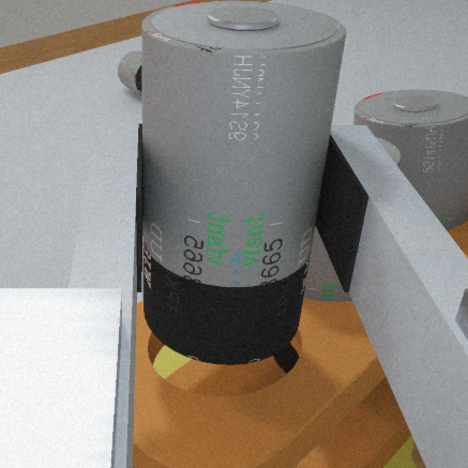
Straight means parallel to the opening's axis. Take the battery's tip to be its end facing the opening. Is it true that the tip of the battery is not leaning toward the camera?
Yes

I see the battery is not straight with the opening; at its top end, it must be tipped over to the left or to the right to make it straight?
It must be tipped to the left.

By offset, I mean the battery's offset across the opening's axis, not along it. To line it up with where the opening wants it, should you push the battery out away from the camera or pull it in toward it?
Push out

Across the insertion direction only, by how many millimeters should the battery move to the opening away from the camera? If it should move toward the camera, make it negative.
+5.6 mm

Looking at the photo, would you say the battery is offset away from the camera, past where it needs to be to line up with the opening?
No
